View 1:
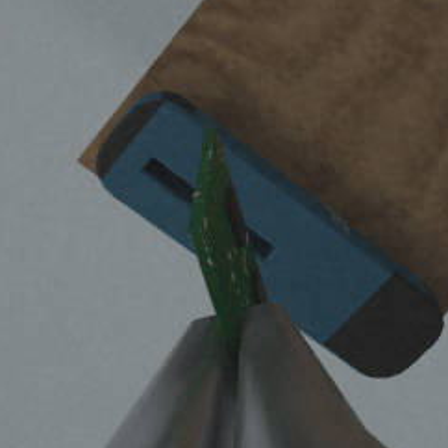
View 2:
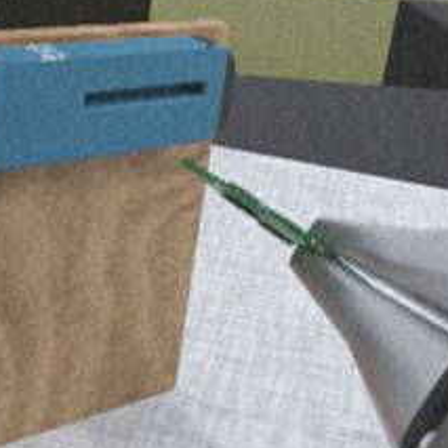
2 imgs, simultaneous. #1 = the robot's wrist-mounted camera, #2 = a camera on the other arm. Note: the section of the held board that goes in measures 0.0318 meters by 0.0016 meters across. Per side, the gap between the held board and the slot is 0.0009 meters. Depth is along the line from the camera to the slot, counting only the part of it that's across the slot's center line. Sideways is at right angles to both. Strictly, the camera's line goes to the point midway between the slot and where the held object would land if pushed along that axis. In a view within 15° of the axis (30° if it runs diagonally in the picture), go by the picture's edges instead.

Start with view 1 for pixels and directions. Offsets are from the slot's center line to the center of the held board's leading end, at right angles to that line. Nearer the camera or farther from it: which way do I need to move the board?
Farther from it.
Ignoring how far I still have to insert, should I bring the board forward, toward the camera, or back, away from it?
I should bring it back.
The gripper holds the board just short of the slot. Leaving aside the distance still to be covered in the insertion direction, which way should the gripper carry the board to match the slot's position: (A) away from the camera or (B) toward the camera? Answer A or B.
A
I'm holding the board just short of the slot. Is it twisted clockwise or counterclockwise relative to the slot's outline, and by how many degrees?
Clockwise, 35 degrees.
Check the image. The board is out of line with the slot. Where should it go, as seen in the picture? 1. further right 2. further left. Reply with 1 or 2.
2
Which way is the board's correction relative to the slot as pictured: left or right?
Left
